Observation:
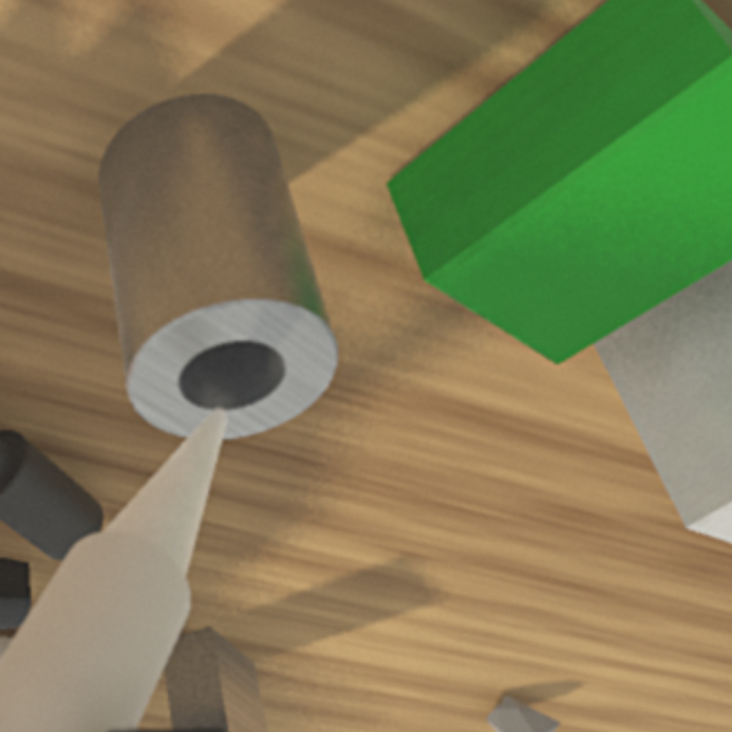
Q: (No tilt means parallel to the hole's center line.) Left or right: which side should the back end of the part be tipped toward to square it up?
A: Right
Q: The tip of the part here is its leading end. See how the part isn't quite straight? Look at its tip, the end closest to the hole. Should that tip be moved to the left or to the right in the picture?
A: Left
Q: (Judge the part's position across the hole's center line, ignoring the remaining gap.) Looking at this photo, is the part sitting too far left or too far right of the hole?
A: It's sitting too far left.
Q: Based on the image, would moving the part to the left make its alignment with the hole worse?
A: Yes
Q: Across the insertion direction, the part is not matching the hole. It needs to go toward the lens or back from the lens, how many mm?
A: Toward the lens, 1.8 mm.
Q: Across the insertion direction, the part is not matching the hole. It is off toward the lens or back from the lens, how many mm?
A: Back from the lens, 1.8 mm.
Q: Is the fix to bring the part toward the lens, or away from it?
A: Toward the lens, 1.8 mm.
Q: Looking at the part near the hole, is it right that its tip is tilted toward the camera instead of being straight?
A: No
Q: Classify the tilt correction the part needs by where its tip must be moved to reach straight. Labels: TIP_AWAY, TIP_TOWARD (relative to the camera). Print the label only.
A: TIP_TOWARD
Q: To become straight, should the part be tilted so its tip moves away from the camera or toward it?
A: It should be tilted so its tip moves toward the camera.
